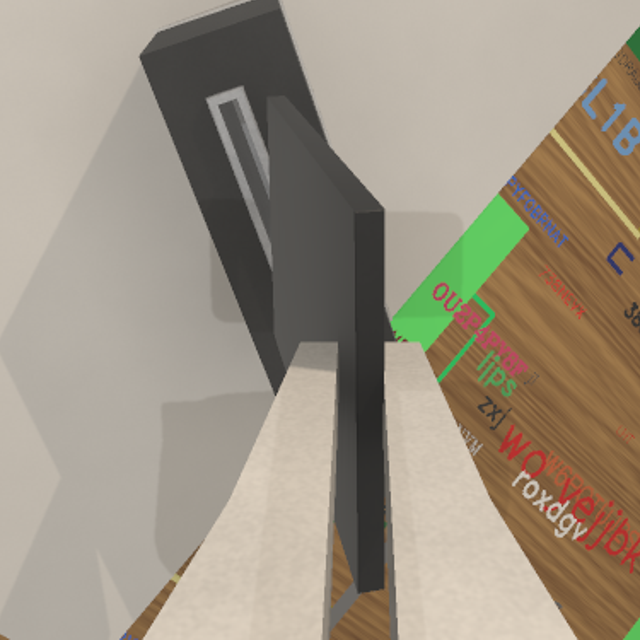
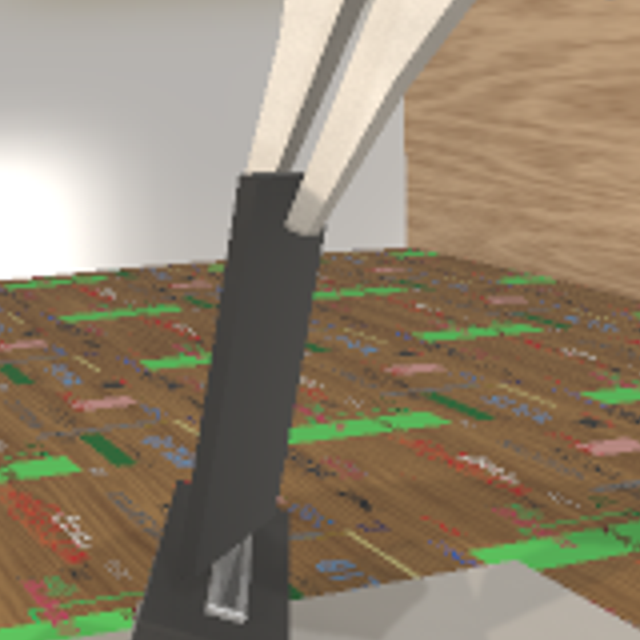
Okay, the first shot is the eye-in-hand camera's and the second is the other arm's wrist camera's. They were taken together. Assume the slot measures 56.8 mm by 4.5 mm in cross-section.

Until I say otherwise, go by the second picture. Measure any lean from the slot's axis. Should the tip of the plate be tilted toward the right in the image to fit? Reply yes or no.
no
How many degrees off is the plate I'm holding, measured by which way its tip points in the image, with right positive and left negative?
6.9°
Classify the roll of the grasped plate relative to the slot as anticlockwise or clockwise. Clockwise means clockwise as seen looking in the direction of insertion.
clockwise
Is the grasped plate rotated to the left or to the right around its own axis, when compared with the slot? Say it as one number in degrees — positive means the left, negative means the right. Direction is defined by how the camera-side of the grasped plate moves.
17.8
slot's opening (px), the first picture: [270, 215]
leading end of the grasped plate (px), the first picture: [279, 219]
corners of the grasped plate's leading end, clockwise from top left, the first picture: [266, 96], [284, 95], [291, 333], [274, 335]
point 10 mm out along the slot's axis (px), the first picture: [271, 231]
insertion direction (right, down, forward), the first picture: [-0.11, -0.26, 0.96]
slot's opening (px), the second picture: [233, 561]
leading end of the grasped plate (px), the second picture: [229, 543]
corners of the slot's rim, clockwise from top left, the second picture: [229, 520], [246, 524], [237, 609], [217, 604]
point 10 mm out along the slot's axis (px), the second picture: [245, 522]
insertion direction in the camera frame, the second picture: [-0.25, 0.91, 0.34]
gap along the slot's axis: 3.8 mm
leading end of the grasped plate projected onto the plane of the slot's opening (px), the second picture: [224, 558]
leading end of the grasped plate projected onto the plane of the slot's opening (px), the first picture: [278, 213]
